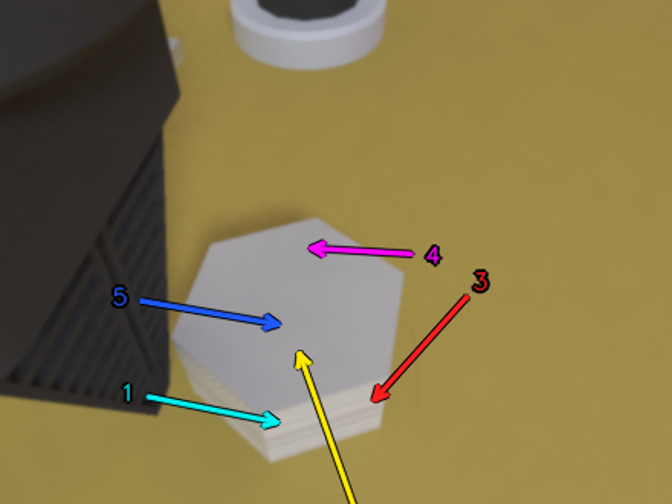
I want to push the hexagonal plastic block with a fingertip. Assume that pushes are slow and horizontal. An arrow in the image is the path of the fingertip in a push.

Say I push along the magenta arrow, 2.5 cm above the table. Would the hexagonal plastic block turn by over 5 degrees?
Yes.

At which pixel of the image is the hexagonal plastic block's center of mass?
(294, 334)

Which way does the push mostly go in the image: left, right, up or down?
left

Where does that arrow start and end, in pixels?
From (411, 253) to (311, 248)
